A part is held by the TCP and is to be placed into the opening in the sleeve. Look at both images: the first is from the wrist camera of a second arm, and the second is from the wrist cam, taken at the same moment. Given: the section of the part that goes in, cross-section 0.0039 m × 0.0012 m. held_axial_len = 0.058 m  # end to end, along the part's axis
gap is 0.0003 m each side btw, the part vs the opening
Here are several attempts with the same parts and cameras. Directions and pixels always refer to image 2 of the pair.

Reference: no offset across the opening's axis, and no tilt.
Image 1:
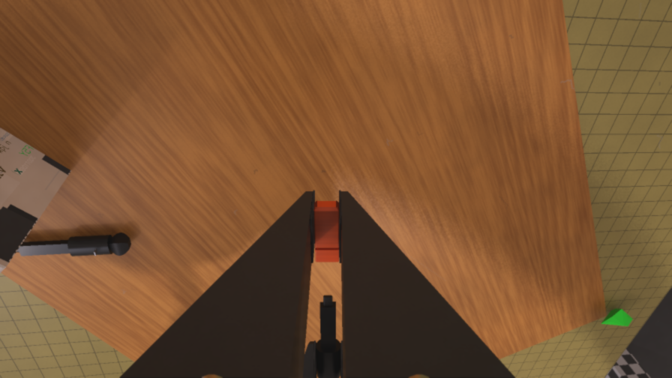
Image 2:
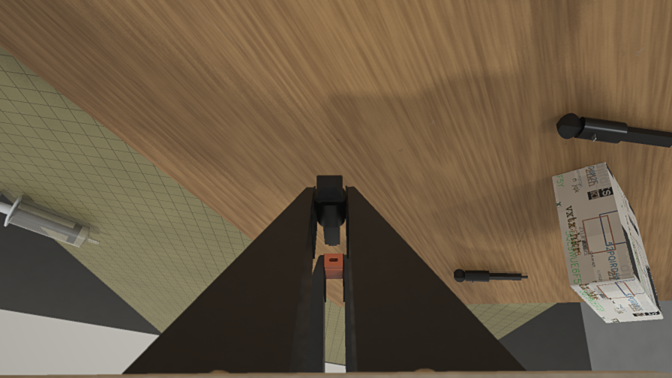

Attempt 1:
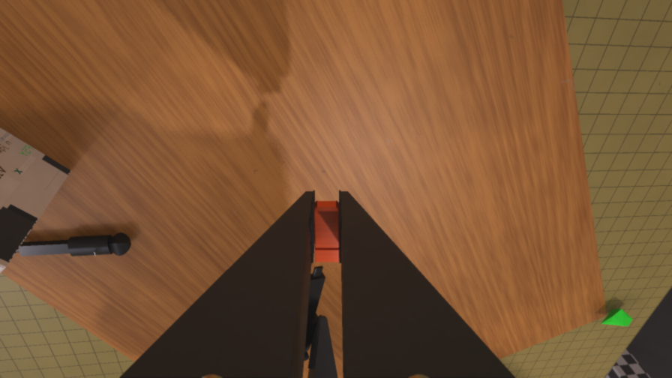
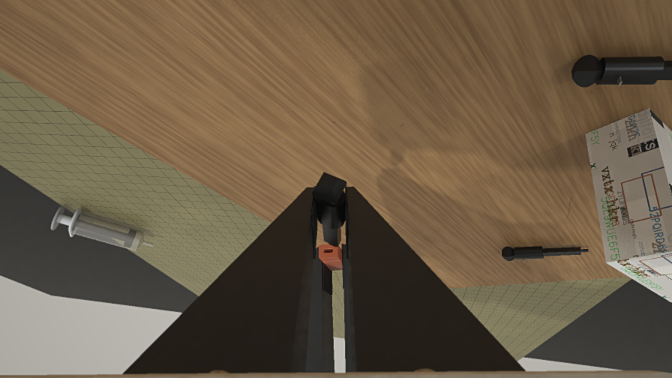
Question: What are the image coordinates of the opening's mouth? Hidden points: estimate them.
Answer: (328, 250)

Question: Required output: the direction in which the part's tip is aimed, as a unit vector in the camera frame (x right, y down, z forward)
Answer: [0.01, 0.47, 0.88]

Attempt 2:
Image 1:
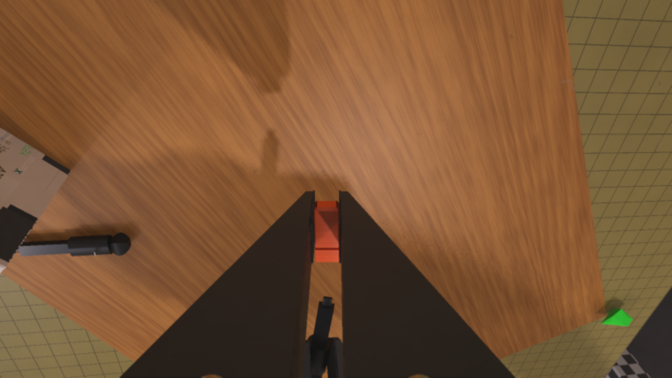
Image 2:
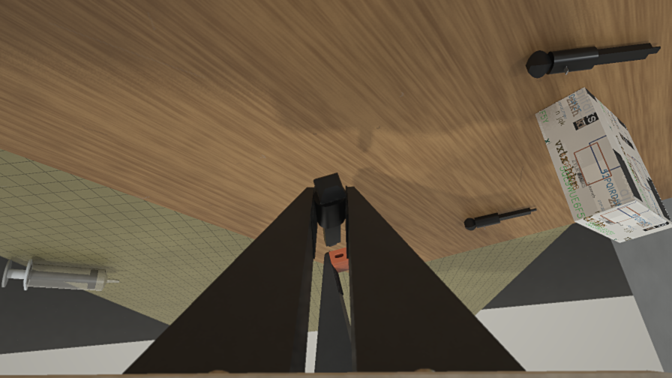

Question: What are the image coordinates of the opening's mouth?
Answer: (339, 255)

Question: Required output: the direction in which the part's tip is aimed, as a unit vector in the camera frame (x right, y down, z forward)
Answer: [0.01, 0.47, 0.88]
